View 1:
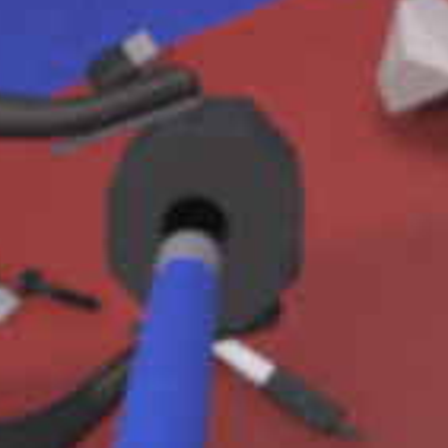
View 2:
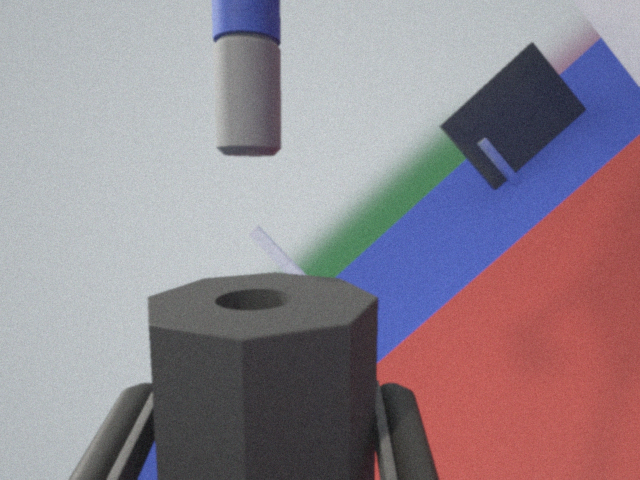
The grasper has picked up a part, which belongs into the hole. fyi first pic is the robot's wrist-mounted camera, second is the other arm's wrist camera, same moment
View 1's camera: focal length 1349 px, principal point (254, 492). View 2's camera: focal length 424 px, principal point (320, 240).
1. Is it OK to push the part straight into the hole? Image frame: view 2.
Yes. It's lined up and straight, so push it straight in.
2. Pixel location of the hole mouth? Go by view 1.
(194, 230)
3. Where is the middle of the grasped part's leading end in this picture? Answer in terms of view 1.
(190, 260)
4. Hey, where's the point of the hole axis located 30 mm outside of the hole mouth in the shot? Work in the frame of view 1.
(187, 280)
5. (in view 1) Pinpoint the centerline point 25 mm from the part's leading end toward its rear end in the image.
(182, 310)
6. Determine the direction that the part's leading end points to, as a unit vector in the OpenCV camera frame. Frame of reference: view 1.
[0.00, -0.41, 0.91]
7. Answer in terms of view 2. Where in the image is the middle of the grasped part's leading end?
(249, 155)
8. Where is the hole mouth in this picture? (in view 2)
(254, 298)
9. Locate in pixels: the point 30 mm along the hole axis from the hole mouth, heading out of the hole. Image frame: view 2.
(249, 83)
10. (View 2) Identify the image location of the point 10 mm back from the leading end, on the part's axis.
(248, 80)
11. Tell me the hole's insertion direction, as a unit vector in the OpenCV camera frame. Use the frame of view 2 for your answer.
[0.00, 0.99, 0.14]
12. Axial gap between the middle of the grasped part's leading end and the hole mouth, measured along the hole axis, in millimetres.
20.4 mm
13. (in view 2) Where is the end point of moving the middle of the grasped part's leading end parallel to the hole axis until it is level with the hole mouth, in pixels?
(252, 298)
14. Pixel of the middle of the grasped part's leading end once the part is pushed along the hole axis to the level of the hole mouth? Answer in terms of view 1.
(195, 228)
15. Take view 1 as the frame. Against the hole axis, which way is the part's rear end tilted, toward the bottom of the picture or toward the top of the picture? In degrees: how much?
0°
